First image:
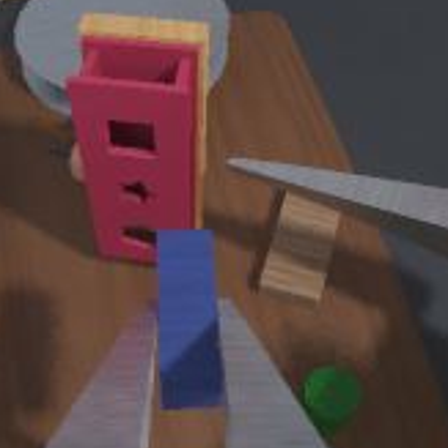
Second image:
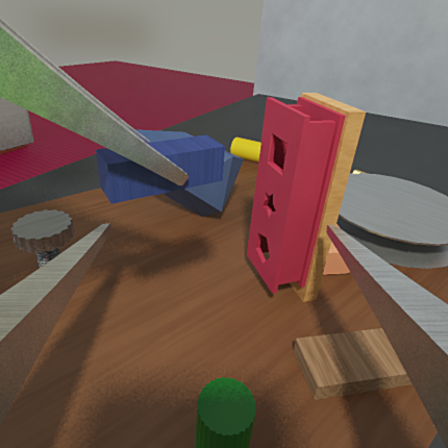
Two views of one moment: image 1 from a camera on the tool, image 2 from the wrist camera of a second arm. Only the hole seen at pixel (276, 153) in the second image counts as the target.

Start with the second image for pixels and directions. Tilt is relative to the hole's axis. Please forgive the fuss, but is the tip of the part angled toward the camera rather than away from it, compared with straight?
No
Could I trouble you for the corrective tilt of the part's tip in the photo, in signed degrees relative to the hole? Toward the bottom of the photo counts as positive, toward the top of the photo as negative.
+4.9°
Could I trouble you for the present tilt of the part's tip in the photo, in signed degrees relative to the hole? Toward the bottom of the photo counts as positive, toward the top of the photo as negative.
-4.9°
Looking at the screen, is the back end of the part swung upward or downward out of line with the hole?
downward
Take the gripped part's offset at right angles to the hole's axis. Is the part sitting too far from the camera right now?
No
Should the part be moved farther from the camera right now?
Yes
